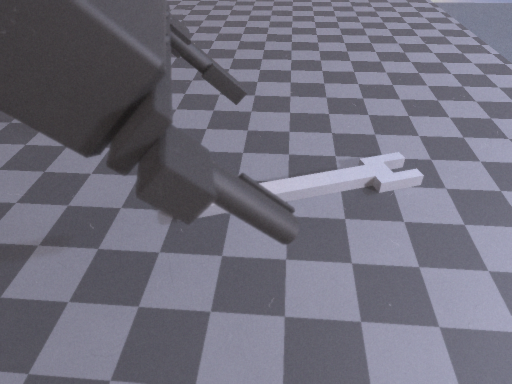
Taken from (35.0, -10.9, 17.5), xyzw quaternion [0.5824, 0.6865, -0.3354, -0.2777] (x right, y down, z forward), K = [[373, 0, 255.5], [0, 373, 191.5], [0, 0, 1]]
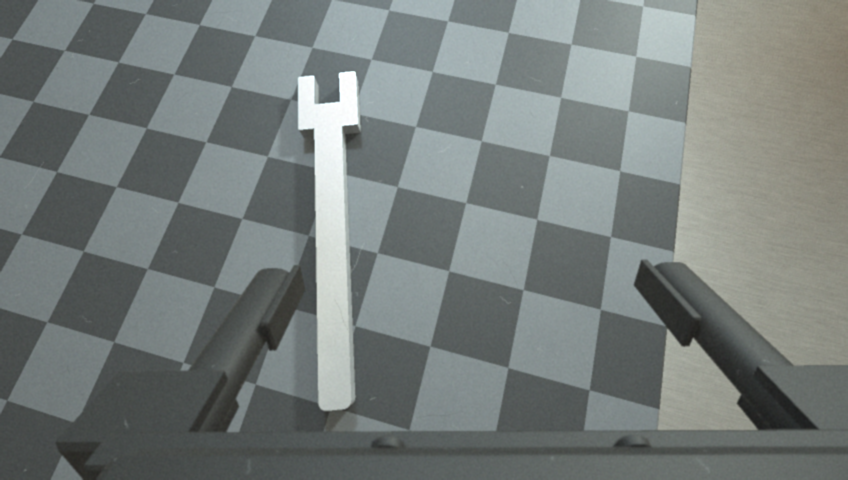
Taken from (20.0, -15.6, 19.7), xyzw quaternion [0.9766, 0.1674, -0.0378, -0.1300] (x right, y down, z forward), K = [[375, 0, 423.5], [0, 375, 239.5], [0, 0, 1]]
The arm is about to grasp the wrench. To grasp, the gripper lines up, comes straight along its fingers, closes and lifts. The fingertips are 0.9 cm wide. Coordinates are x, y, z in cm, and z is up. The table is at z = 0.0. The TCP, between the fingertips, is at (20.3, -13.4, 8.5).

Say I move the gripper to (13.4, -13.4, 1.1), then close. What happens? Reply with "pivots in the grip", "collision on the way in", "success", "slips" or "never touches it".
success
